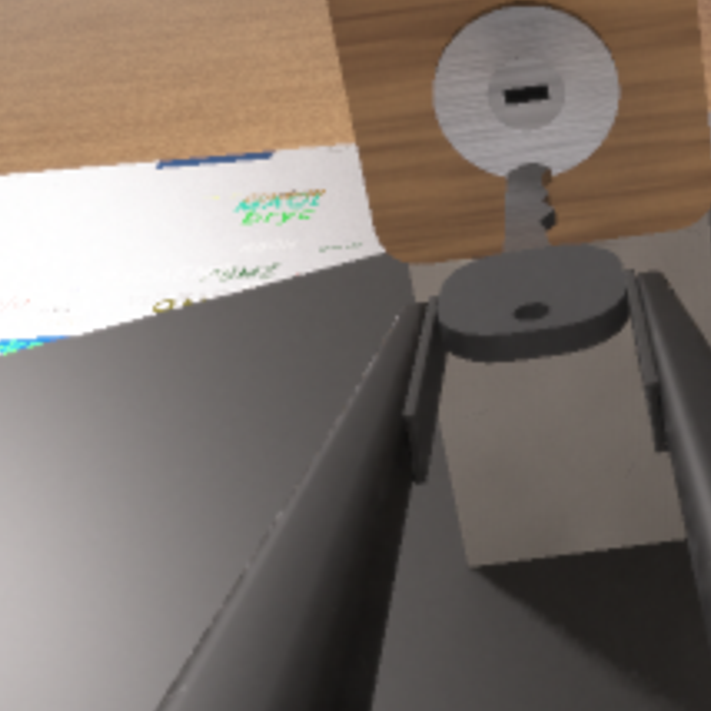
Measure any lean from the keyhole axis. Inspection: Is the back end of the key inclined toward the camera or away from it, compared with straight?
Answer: The back end is inclined 6.4° toward the camera.
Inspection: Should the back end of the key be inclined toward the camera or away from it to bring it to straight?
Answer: The back end should be inclined 6.4° away from the camera.
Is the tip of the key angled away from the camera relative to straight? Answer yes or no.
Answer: yes
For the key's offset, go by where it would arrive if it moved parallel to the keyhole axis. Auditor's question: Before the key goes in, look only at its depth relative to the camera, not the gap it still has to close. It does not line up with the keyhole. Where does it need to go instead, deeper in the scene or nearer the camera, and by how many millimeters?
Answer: Nearer the camera, 4.7 mm
